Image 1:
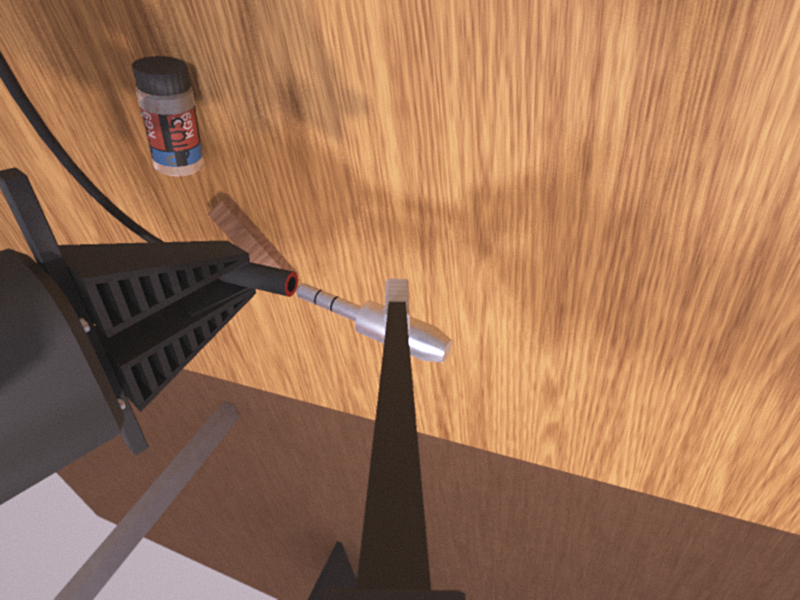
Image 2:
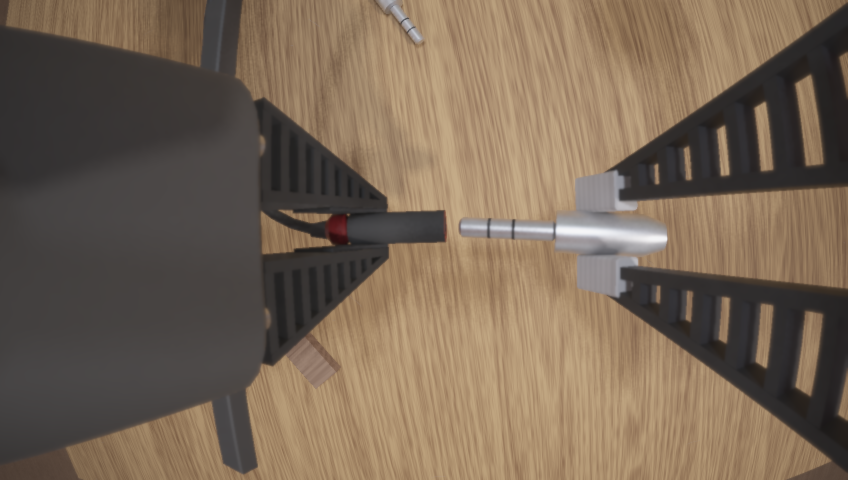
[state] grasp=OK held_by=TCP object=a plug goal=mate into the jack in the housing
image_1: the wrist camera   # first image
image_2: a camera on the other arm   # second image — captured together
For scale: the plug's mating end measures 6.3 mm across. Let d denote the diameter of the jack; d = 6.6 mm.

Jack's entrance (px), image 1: (291, 284)
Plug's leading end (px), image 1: (300, 289)
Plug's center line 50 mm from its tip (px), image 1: (411, 336)
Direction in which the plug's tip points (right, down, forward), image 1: [-0.88, -0.34, 0.34]
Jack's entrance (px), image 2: (445, 226)
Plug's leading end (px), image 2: (459, 227)
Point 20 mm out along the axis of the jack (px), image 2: (508, 224)
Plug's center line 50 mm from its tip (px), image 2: (619, 234)
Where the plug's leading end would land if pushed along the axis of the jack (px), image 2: (445, 227)
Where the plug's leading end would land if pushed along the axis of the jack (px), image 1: (289, 287)

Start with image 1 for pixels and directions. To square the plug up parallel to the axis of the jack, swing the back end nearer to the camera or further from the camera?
Further

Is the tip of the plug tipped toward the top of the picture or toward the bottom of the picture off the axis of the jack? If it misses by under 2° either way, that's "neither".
Up

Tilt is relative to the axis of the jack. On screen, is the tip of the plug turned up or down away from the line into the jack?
up

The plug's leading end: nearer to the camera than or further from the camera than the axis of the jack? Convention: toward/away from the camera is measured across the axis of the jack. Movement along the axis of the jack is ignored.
Nearer

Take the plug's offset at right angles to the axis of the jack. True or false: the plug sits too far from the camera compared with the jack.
False
